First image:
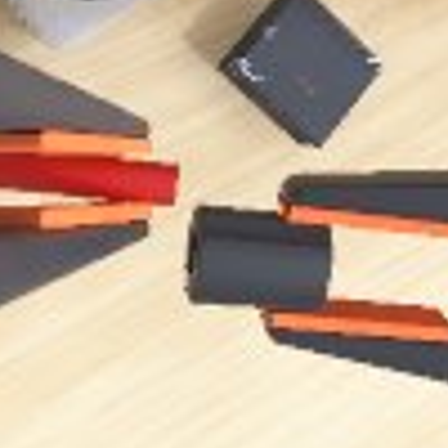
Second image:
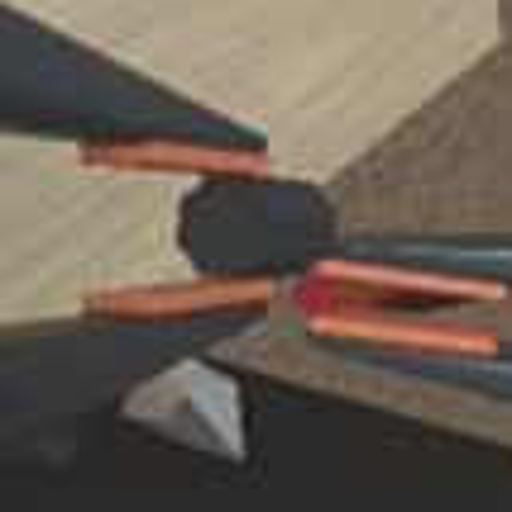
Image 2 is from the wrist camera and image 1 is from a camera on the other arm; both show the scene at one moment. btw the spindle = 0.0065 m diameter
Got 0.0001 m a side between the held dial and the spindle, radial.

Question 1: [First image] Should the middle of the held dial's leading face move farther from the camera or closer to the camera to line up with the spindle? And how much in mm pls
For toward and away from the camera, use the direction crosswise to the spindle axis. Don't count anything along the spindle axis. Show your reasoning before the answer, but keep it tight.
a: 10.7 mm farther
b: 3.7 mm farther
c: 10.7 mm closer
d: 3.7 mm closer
The first image: leading end at (192, 252), spindle at (175, 185)
The second image: leading end at (293, 226), spindle at (310, 293)
Let g be the gap along the axis, d the offset away from the first image's camera, and s the offset downward in the first image
s ≈ 10.0 mm
In the first image it looks 3.7 mm out along the axis: 0.99 g - 0.11 d = 3.7
In the second image it looks 1.1 mm out along the axis: 0.43 g + 0.82 d - 0.37 s = 1.1
Solving: g = 4.1 mm, d = 3.7 mm
=> d

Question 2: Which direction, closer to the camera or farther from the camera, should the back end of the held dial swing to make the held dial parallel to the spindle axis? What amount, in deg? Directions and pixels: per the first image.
Closer, 1 degree
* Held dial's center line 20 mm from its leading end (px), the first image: (316, 263)
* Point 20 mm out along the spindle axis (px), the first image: (303, 199)
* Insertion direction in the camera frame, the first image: [-0.97, -0.11, -0.24]
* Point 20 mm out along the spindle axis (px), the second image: (247, 302)
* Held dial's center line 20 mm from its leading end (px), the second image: (224, 227)
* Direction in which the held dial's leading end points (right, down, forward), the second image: [0.32, 0.00, 0.95]
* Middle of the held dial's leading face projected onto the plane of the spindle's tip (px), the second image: (304, 226)
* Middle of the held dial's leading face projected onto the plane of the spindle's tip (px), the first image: (165, 250)
